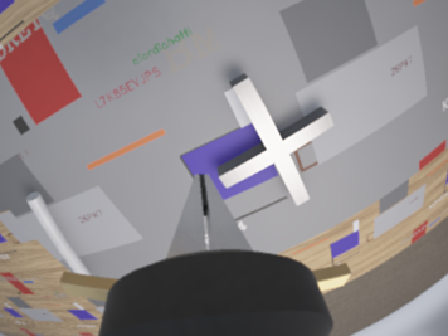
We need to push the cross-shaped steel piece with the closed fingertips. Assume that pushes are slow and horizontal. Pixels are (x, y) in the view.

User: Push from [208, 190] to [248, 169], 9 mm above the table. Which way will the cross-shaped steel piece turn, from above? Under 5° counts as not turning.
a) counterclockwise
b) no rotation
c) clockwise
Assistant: b
